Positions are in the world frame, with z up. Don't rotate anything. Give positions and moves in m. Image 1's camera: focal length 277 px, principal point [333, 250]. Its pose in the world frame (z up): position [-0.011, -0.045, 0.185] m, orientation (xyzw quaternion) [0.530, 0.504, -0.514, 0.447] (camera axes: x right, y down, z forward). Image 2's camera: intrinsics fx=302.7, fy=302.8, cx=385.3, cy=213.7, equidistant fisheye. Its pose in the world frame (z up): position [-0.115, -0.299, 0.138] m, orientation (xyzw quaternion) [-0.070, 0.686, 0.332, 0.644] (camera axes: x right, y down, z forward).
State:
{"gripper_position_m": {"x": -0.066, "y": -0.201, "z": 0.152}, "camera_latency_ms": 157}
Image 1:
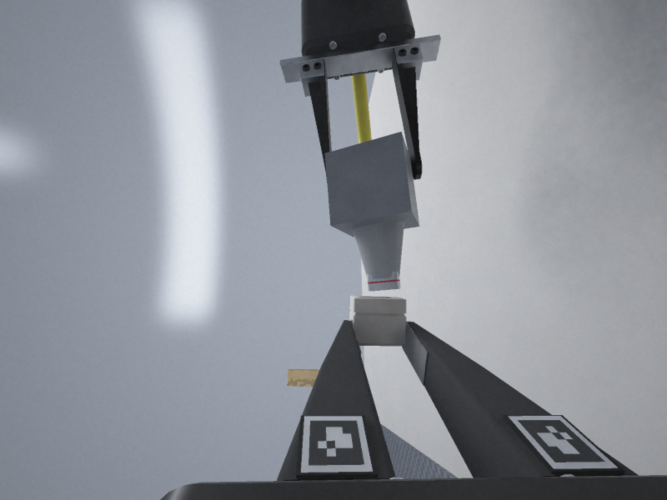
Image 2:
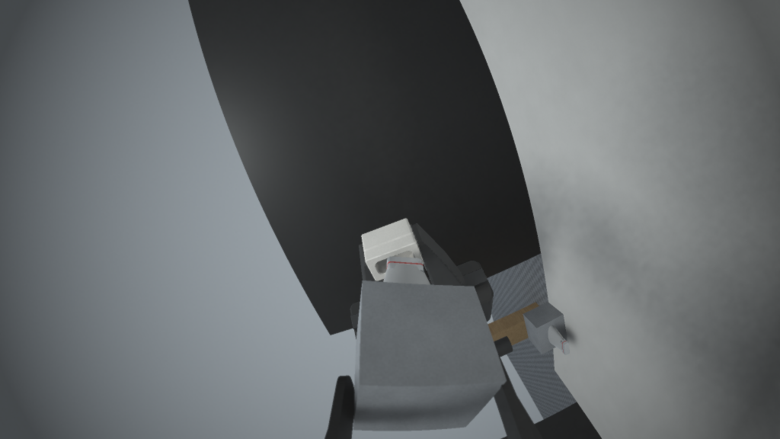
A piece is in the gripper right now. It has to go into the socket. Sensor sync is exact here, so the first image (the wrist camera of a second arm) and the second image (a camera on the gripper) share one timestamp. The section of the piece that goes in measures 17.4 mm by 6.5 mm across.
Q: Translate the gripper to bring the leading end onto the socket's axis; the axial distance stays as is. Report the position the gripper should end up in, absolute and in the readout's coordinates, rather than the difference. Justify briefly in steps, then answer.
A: Now at {"x": -0.066, "y": -0.201, "z": 0.152}
Move by {"x": 0.000, "y": 0.002, "z": 0.005}
x: -0.066 + 0.000 = -0.066
y: -0.201 + 0.002 = -0.199
z: 0.152 + 0.005 = 0.157
=> {"x": -0.066, "y": -0.199, "z": 0.157}

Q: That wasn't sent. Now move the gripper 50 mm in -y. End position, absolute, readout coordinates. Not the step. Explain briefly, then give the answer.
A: Now at {"x": -0.066, "y": -0.201, "z": 0.152}
Move by {"x": 0.000, "y": -0.050, "z": 0.000}
x: -0.066 + 0.000 = -0.066
y: -0.201 - 0.050 = -0.251
z: 0.152 + 0.000 = 0.152
=> {"x": -0.066, "y": -0.251, "z": 0.152}

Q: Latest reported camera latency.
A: 157 ms
